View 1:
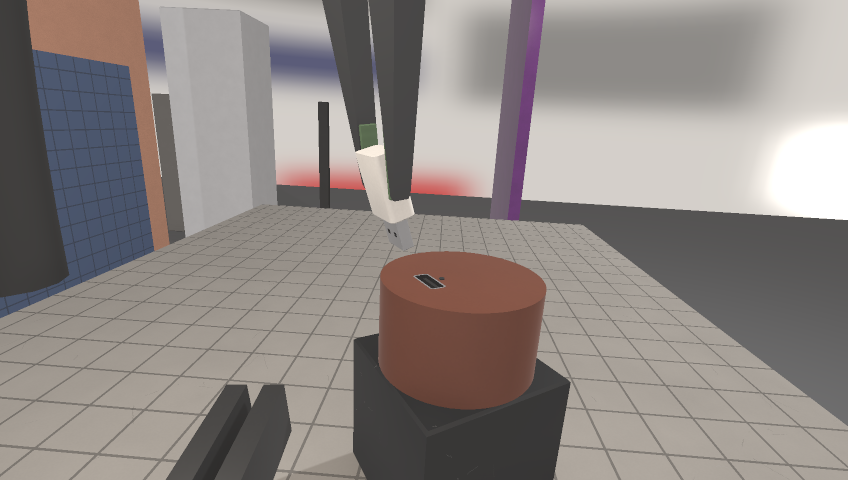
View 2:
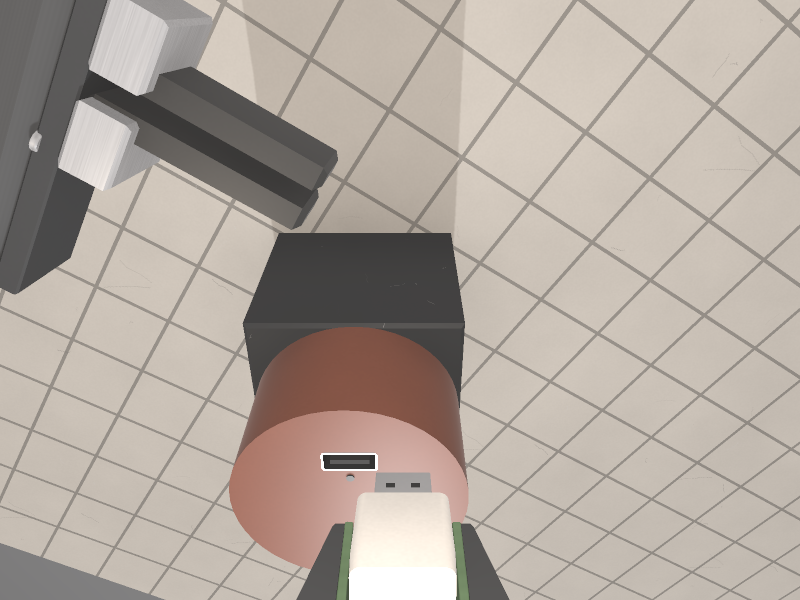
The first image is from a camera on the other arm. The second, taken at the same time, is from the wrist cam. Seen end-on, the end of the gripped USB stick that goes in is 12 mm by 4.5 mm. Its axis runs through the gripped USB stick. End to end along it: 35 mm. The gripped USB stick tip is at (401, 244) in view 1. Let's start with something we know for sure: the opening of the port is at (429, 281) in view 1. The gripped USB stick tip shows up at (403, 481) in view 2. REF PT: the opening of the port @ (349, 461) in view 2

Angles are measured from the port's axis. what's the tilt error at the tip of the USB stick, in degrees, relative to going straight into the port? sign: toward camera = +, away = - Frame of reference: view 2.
-18°
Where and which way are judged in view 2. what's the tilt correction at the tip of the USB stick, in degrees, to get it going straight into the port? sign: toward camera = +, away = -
+18°
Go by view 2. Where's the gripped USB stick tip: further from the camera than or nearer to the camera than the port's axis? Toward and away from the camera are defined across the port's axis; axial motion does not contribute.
nearer
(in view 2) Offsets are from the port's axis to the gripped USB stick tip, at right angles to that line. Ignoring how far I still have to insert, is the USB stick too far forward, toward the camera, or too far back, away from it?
It's too far forward.
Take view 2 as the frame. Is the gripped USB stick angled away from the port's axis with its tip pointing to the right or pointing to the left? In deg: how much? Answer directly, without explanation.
right, 1°
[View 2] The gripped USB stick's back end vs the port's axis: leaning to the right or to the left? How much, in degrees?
left, 1°
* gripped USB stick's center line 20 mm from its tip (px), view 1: (387, 193)
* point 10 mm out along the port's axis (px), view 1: (430, 254)
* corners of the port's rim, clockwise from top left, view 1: (414, 276), (426, 274), (444, 286), (432, 288)
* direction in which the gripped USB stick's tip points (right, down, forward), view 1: [0.22, 0.88, 0.42]
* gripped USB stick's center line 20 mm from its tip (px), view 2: (402, 535)
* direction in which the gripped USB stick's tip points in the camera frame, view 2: [0.00, -0.23, 0.97]
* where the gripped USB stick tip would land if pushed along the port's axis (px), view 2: (403, 447)
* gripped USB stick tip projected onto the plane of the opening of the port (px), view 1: (400, 270)
